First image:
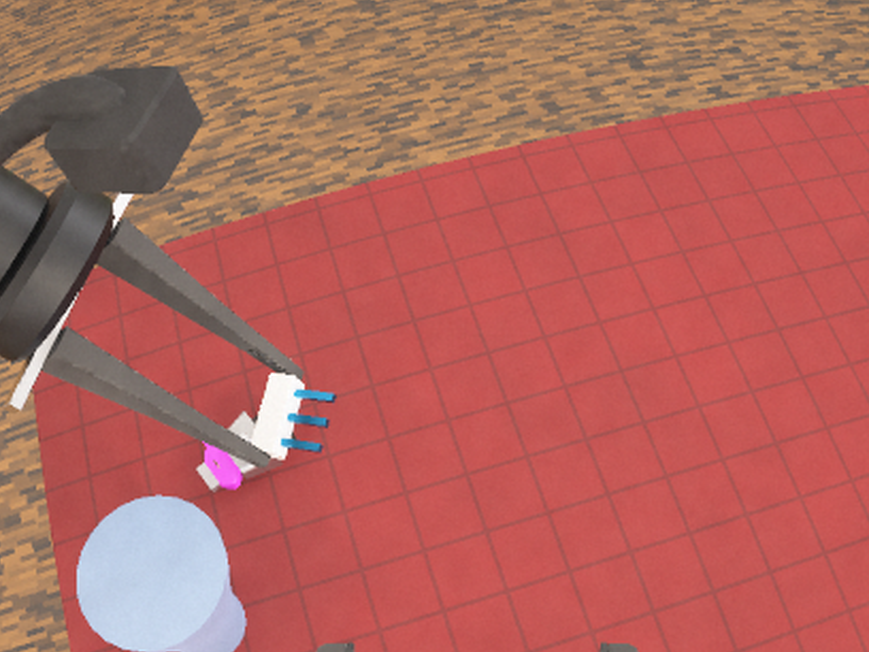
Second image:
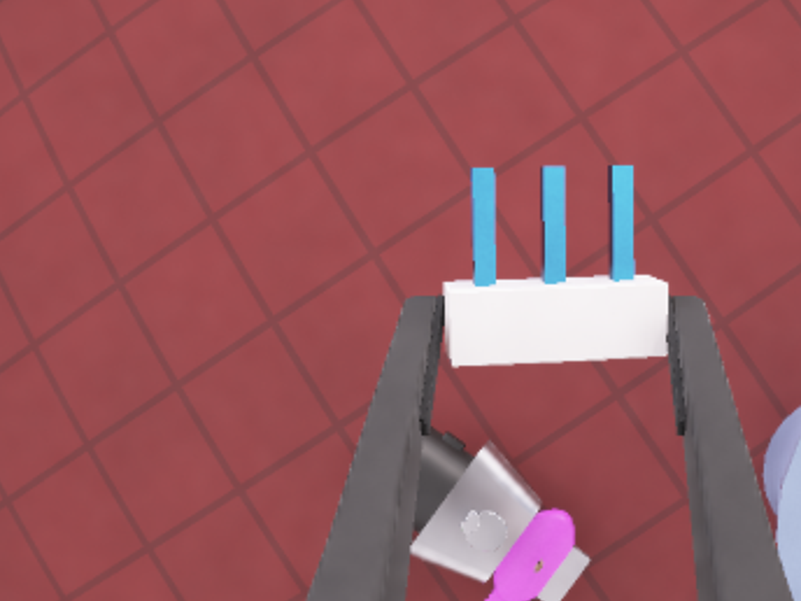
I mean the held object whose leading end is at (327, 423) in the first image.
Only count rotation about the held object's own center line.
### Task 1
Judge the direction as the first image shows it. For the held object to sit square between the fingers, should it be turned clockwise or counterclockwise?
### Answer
clockwise
